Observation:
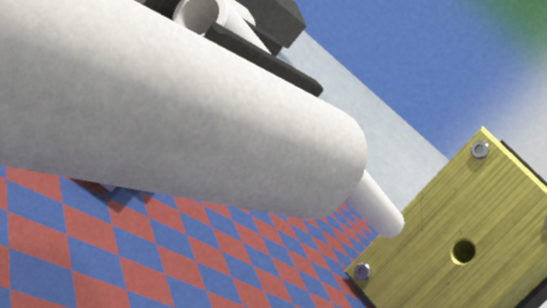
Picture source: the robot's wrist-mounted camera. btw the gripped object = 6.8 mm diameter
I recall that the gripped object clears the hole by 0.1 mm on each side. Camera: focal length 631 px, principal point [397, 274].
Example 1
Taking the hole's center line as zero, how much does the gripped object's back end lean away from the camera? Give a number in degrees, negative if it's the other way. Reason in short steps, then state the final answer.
Leading end at [389, 223]
50 mm back along its center line: [308, 134]
If it were straight, that would be at [266, 180]
The difference has a component of 21.2 px nearer to the camera
At about 5.42 px/mm, that's 21.2 / 5.42 = 3.9 mm
Its back end leans asin(3.9 / 50) = 4° that way, so its leading end points further from the camera
Answer: -4
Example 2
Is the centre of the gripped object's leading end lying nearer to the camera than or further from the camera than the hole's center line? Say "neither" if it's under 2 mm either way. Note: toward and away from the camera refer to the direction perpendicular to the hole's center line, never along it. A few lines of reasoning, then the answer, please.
Leading end at [389, 223], hole at [463, 251]
Gap along the axis ≈ 48.6 mm
Pushed straight in, it lands at [451, 245]
Its miss has a component of 12.9 px further from the camera
Scale that way ≈ 3.19 px/mm
Offset = 12.9 / 3.19 = 4.0 mm
Answer: further
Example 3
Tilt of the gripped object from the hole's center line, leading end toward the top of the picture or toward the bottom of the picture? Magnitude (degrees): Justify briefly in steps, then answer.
Leading end at [389, 223]
50 mm back along its center line: [308, 134]
If it were straight, that would be at [266, 180]
The difference has a component of 57.1 px toward the top of the picture
At about 6.45 px/mm, that's 57.1 / 6.45 = 8.9 mm
Its back end leans asin(8.9 / 50) = 10° that way, so its leading end points toward the bottom of the picture
Answer: down, 10°
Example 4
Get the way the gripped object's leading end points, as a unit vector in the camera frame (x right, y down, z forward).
[0.24, 0.20, 0.95]
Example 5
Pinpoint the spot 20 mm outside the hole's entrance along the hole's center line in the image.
[442, 244]
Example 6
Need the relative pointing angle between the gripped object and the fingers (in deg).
14°
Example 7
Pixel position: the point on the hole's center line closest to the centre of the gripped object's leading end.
[404, 231]
